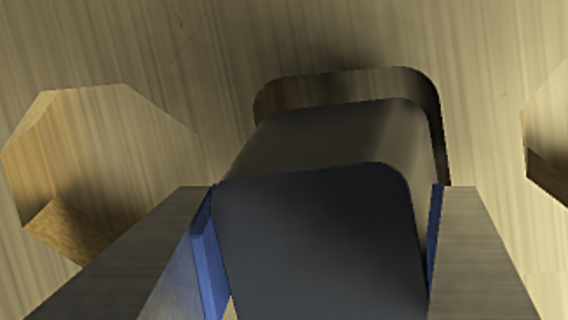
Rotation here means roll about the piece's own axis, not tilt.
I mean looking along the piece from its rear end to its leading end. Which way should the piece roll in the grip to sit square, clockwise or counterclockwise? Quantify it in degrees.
clockwise, 7°

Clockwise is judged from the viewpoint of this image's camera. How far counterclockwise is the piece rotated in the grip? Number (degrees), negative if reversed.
7

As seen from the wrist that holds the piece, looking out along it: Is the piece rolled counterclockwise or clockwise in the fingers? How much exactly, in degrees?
counterclockwise, 7°
